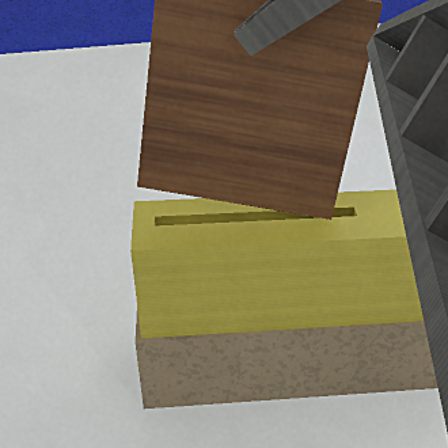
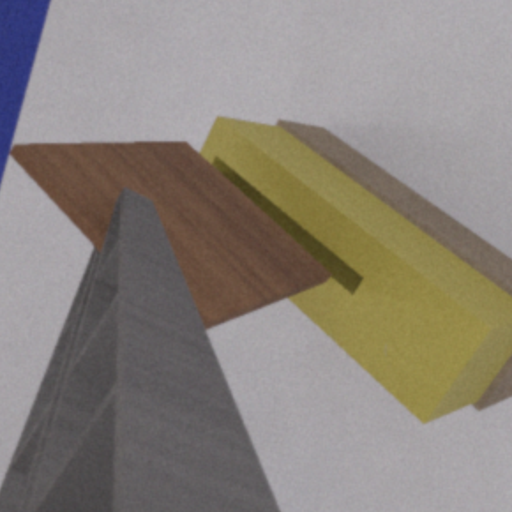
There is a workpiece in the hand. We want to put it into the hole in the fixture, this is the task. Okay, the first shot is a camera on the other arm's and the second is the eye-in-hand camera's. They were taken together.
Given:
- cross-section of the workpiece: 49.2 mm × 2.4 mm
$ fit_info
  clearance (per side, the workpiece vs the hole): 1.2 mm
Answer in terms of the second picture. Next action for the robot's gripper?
Tilt the workpiece's rear end 6.0 degrees toward the top of the picture and 8.5 degrees to the far side, pivoting on its leading end. Roll it 6.5 degrees counterclockwise, as seen from its rear end. Move the workpiece 2.6 mm toward the bottom of the picture and 4.4 mm to the near side. Then push it straight in.
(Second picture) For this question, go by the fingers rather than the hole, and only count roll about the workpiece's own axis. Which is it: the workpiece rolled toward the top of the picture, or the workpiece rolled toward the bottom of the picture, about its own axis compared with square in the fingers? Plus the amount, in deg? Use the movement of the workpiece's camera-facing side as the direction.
Up, 0.1 degrees
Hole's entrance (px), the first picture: (256, 216)
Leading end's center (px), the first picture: (235, 201)
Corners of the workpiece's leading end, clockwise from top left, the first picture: (138, 182), (331, 215), (331, 220), (136, 187)
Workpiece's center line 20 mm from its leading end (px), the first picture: (247, 128)
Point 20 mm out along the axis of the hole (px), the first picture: (254, 144)
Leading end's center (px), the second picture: (252, 207)
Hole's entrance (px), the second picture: (279, 219)
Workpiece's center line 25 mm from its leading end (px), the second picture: (191, 218)
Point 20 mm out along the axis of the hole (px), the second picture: (222, 218)
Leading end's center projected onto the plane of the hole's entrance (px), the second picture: (264, 208)
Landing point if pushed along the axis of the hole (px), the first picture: (236, 217)
